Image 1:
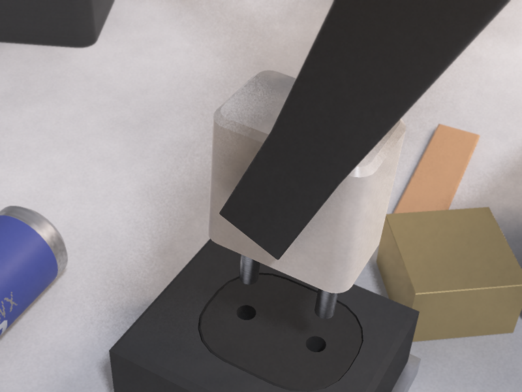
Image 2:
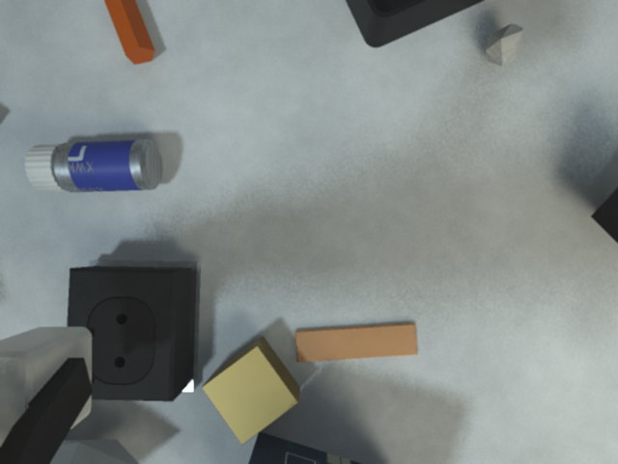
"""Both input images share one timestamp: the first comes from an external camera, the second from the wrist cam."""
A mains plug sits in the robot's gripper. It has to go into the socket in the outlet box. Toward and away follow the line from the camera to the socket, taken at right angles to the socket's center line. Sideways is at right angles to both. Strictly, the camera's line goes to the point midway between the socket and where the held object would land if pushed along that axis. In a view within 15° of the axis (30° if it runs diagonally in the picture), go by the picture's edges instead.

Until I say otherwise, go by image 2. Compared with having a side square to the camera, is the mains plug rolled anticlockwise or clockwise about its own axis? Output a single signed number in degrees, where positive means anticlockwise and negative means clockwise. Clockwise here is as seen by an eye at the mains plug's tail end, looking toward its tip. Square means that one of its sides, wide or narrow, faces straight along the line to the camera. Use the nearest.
-29
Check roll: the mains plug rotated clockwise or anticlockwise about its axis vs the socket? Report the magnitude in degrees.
anticlockwise, 1°
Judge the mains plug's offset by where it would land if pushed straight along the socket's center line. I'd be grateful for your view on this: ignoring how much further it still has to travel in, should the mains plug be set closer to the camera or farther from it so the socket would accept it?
closer
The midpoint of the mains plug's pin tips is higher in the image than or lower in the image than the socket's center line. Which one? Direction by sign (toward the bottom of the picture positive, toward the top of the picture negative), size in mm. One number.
0.5
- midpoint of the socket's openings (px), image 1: (280, 328)
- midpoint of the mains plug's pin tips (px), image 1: (285, 295)
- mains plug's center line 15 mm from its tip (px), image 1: (292, 247)
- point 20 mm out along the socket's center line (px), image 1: (285, 269)
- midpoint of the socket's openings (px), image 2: (120, 340)
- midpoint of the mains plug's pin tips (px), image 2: (90, 356)
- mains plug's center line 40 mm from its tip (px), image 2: (14, 397)
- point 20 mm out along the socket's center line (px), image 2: (94, 352)
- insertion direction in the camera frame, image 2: [0.02, 0.05, 1.00]
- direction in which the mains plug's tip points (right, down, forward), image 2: [0.00, 0.02, 1.00]
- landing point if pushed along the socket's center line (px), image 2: (111, 346)
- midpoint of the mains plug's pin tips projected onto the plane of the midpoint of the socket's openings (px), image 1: (281, 343)
